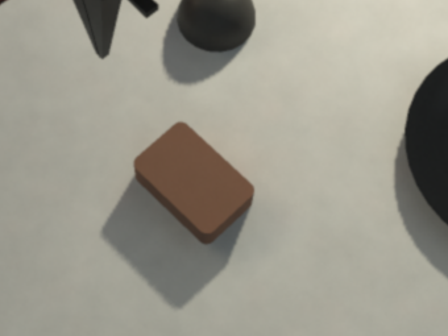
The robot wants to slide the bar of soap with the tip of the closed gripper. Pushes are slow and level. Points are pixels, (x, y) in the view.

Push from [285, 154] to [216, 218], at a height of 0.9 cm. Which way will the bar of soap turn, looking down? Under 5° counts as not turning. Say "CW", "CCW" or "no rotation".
CW
